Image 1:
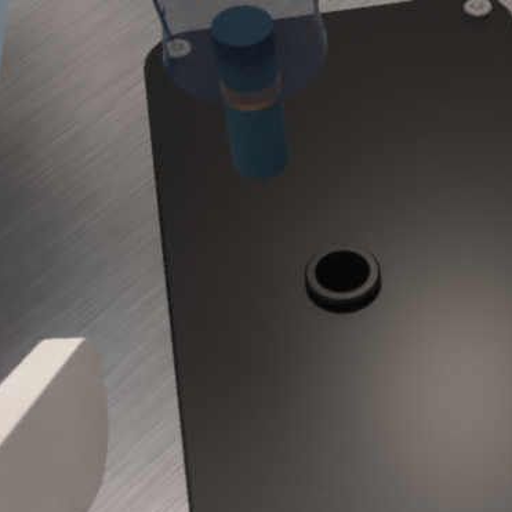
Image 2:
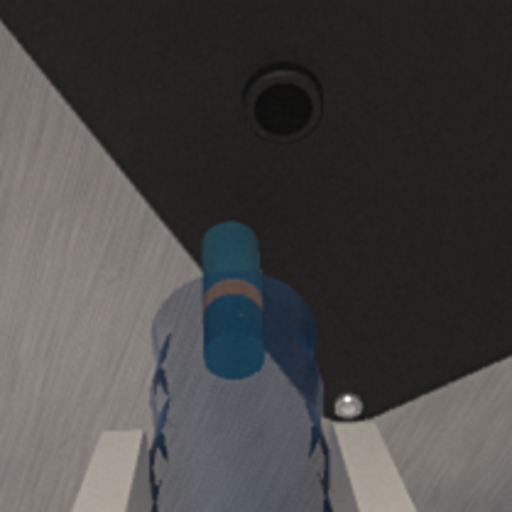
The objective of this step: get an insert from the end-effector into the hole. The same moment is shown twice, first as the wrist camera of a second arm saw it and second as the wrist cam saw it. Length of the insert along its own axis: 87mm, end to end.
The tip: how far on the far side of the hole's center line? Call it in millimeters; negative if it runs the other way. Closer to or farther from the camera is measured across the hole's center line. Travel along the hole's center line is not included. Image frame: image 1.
-0.4

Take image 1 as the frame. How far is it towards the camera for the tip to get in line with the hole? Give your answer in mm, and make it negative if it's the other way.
-0.4

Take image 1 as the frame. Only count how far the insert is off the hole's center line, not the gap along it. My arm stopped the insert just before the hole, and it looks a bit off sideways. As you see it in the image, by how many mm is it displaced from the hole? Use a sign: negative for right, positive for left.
+8.3 mm

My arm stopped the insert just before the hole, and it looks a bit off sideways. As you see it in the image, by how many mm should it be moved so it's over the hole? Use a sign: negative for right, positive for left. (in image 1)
-8.3 mm
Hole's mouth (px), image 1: (342, 271)
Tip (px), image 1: (261, 160)
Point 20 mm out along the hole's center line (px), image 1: (333, 160)
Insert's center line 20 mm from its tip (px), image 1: (241, 20)
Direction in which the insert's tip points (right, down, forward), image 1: [0.02, 0.58, 0.81]
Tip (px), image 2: (230, 244)
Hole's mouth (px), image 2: (283, 109)
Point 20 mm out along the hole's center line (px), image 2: (292, 203)
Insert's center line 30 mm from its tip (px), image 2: (237, 428)
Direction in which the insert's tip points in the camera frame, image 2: [-0.03, -0.72, 0.70]
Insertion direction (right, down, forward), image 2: [-0.03, -0.72, 0.69]
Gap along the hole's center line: 21.7 mm
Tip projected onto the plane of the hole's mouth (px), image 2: (226, 141)
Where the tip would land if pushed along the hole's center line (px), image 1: (279, 280)

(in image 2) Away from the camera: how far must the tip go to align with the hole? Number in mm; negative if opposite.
-3.8

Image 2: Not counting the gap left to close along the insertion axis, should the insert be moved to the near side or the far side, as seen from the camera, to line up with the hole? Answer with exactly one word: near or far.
near
